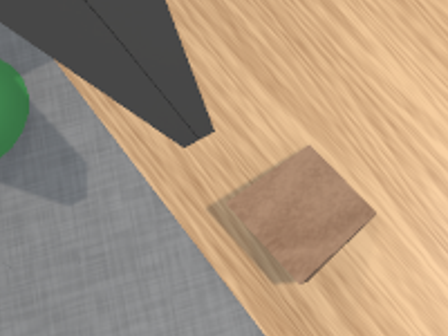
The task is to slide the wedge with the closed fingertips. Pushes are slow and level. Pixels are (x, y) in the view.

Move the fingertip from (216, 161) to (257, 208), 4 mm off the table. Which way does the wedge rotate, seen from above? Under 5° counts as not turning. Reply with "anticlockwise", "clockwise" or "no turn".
anticlockwise
